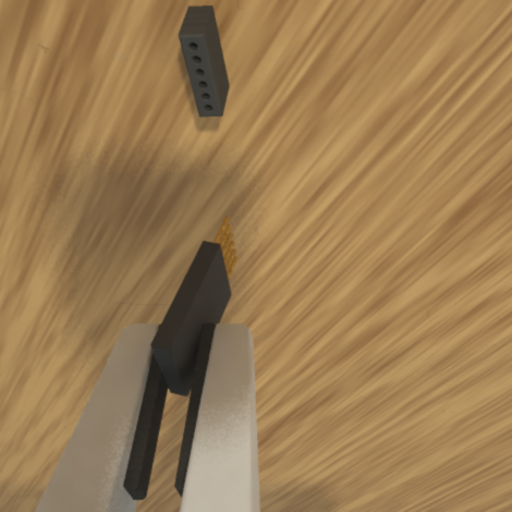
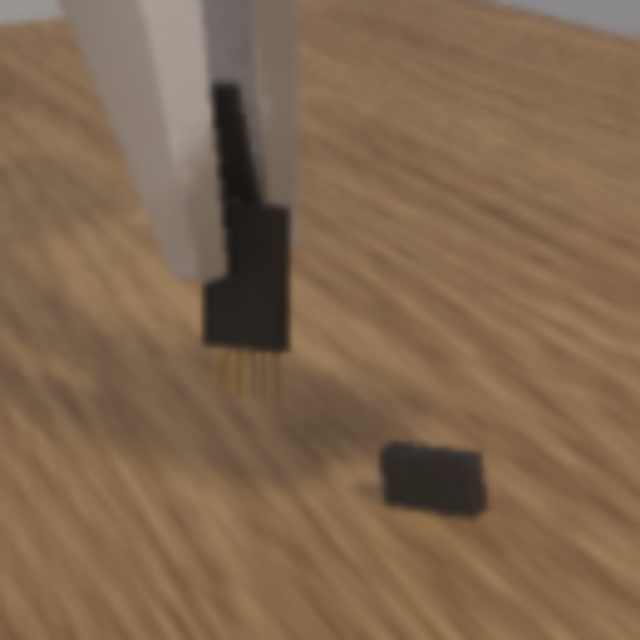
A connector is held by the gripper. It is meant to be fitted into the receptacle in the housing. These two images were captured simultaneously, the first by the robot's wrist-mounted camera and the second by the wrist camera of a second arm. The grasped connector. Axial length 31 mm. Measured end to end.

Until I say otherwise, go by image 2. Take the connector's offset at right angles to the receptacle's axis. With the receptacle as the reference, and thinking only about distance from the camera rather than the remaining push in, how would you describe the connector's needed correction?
Closer to the camera

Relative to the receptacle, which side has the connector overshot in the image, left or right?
Left

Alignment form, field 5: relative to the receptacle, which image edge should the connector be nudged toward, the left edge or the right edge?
Right edge

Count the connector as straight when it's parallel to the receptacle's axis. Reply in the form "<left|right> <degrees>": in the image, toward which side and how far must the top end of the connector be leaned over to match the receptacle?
left 8

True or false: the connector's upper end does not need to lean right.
true

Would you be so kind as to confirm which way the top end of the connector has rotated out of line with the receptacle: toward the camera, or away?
Away
